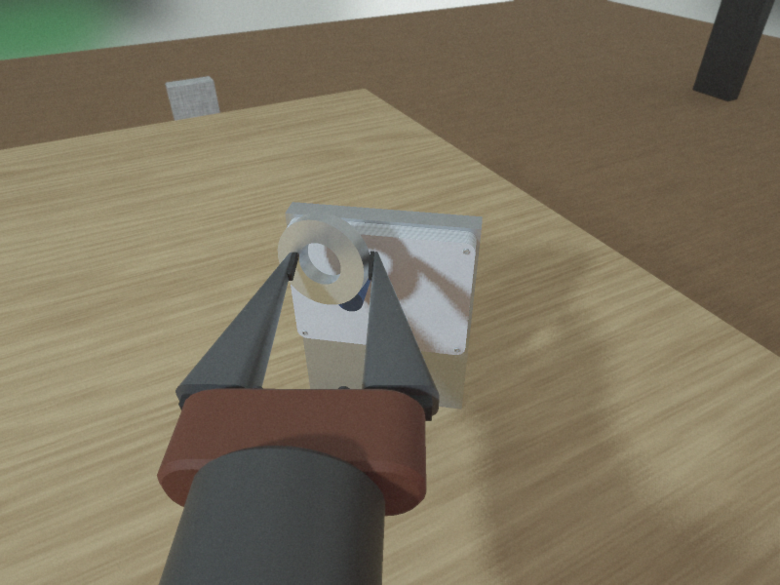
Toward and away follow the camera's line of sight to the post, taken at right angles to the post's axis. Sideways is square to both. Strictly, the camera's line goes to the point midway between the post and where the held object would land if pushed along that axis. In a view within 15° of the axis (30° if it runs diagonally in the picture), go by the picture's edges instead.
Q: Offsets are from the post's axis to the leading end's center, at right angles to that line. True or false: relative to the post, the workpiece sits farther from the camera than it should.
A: False

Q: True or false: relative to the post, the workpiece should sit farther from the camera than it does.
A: True

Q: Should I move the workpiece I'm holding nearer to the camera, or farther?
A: I should move it farther.

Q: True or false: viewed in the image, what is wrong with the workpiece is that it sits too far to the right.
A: False

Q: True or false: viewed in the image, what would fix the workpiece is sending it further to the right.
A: True

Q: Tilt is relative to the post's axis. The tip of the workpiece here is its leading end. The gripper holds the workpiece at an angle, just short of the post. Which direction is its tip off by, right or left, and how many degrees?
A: Right, 11 degrees

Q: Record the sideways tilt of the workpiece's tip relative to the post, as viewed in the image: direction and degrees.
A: Right, 11°

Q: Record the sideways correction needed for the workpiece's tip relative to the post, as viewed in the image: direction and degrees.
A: Left, 11°
